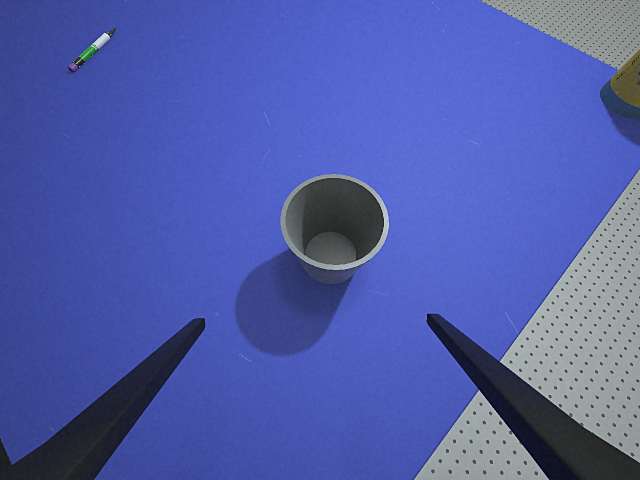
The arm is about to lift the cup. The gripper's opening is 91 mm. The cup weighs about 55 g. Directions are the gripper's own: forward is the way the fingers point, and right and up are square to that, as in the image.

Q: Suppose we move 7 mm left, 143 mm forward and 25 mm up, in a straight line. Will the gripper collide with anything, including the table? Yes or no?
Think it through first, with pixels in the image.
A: Path of the gripper's tip: (316, 320) to (306, 219)
Height above the table: 139 mm to 36 mm
After 90 mm, a finger hits the cup at (376, 244).
Answer: Yes

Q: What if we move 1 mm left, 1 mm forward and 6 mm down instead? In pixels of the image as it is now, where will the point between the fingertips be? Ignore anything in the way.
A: (313, 332)

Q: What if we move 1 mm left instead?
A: (315, 320)

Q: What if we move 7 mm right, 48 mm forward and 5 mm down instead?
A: (328, 290)

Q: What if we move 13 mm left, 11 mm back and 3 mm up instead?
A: (281, 327)

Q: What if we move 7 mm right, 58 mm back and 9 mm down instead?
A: (349, 470)

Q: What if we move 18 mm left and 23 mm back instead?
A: (262, 352)

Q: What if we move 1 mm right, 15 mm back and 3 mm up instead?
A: (320, 330)
